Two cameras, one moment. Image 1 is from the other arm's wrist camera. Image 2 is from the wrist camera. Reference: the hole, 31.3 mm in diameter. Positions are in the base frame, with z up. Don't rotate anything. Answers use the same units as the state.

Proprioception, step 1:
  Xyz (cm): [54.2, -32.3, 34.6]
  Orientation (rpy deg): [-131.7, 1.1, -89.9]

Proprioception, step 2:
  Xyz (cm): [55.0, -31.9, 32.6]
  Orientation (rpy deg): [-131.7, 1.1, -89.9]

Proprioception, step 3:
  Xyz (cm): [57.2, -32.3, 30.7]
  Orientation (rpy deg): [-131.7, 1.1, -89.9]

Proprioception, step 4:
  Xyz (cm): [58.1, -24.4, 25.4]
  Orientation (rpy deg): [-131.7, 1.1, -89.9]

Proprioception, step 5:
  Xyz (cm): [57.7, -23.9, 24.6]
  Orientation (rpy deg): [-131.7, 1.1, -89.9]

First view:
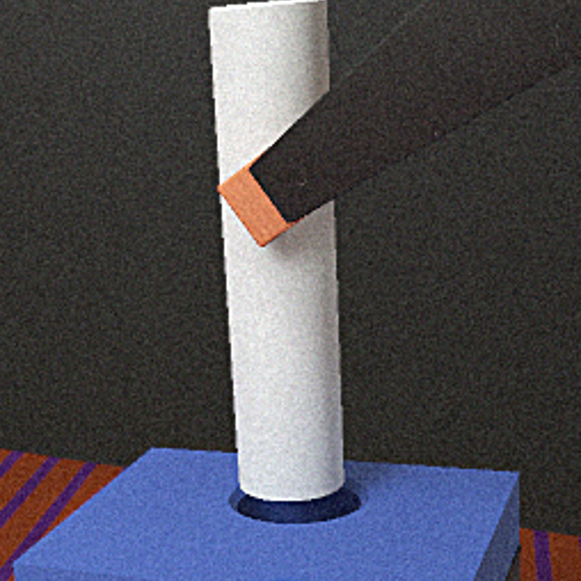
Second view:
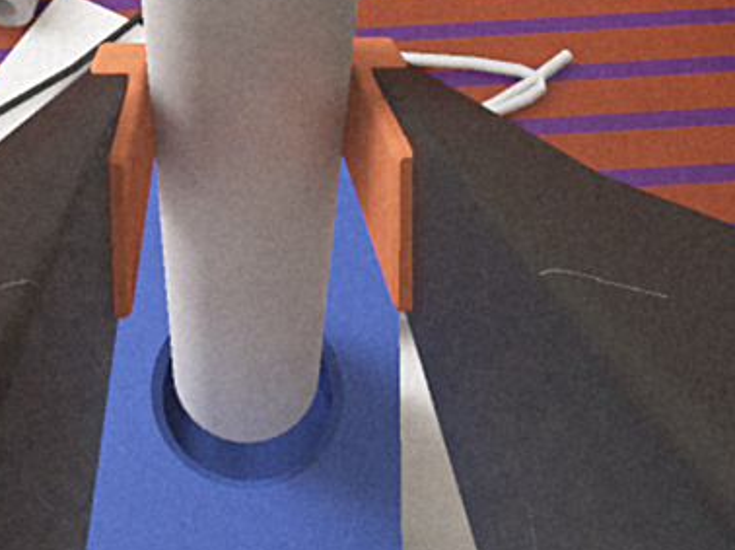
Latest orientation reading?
[-131.7, 1.1, -89.9]

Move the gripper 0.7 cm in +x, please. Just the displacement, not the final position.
[0.7, 0.0, 0.0]
